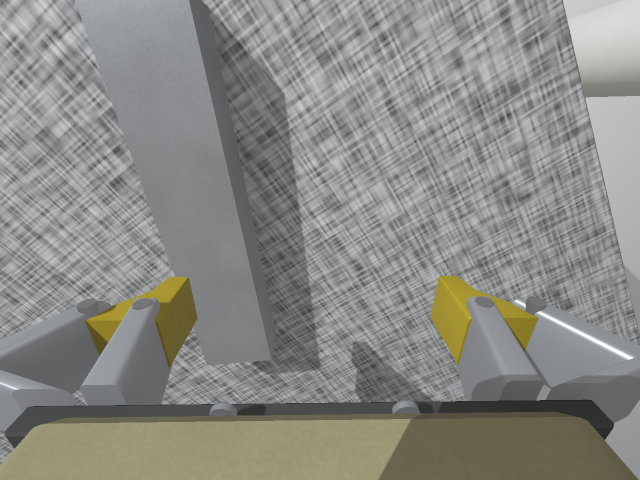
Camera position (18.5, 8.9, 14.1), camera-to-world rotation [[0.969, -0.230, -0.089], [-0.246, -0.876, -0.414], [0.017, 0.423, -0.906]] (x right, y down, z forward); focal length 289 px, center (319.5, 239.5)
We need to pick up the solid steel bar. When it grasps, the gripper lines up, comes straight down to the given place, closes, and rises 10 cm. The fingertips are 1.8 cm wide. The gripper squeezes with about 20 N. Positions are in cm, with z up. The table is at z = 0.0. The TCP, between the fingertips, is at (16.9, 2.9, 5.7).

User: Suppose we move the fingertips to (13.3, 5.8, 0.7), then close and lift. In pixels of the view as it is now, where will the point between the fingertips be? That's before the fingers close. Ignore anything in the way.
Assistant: (226, 202)

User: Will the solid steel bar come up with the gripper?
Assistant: Yes
